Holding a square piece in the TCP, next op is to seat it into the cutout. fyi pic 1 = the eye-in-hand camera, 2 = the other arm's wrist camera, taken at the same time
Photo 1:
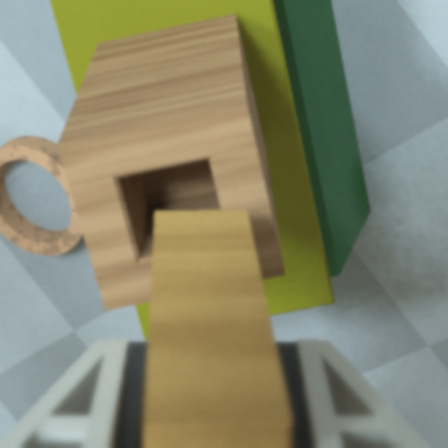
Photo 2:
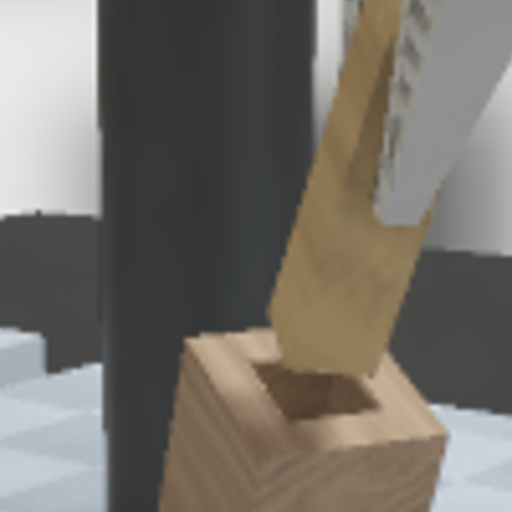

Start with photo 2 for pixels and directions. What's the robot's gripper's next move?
Tilt the square piece's back end 5.6° left, pivoting on its leading end. Roll it 12.4° counterclockwise, as seen from its back end. Shift the square piece 4.3 mm away from the camera. Then guide it straight in.
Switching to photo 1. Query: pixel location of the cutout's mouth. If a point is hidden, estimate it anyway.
[173, 211]
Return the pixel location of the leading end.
[201, 252]
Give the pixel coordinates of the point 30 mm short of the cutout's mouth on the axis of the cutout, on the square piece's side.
[164, 331]
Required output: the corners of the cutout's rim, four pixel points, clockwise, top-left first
[117, 179], [208, 160], [228, 242], [139, 260]
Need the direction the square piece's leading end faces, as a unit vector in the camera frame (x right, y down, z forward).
[-0.04, -0.20, 0.98]
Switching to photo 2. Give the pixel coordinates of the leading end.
[320, 347]
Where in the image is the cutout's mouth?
[314, 384]
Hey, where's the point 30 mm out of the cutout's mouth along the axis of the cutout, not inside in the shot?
[353, 193]
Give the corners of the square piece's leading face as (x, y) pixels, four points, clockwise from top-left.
[271, 317], [351, 326], [370, 377], [286, 369]
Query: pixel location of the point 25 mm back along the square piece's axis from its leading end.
[372, 187]
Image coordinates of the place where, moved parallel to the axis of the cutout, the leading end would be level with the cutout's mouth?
[308, 402]
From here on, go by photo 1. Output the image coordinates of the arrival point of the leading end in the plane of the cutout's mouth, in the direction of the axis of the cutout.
[201, 221]
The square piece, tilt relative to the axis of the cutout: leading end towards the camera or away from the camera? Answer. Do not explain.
away
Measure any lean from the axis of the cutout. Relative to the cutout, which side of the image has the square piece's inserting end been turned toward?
Left
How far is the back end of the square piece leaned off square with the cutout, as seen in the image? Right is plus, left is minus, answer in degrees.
1.8°
